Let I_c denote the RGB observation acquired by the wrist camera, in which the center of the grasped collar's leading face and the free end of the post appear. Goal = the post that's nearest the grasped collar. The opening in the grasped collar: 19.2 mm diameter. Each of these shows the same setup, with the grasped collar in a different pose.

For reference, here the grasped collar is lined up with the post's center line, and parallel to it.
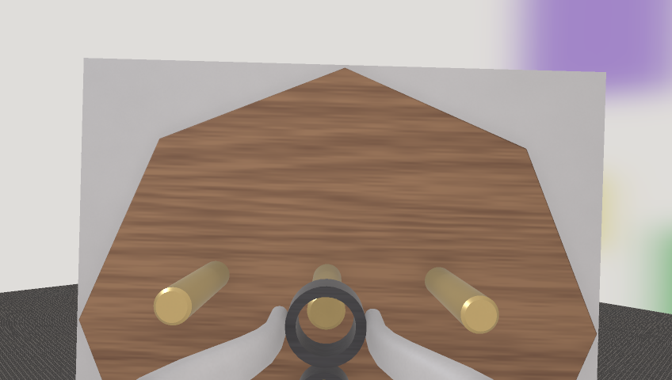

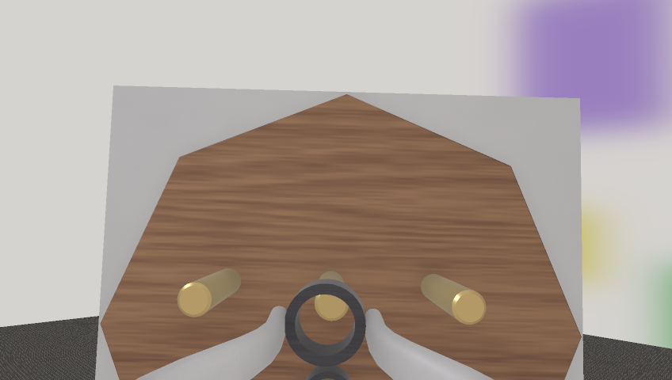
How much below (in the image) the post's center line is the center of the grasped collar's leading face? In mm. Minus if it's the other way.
0.0
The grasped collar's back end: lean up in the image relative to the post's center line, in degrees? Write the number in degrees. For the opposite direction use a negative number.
0
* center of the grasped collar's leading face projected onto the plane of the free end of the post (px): (327, 303)

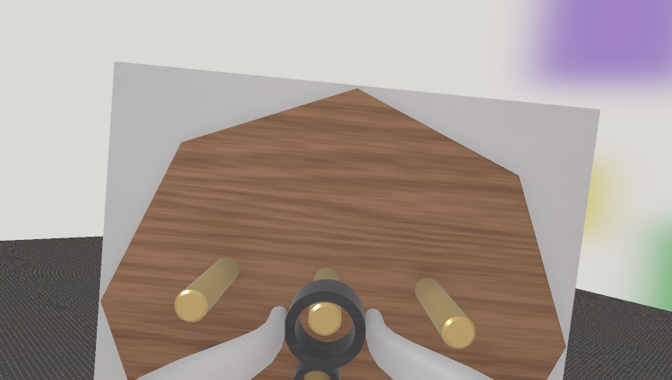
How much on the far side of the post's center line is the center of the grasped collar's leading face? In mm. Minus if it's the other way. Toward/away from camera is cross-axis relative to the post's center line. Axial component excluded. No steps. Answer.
-12.1
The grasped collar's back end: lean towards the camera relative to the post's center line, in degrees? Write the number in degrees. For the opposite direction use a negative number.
-3
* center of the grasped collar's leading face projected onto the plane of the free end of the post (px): (327, 291)
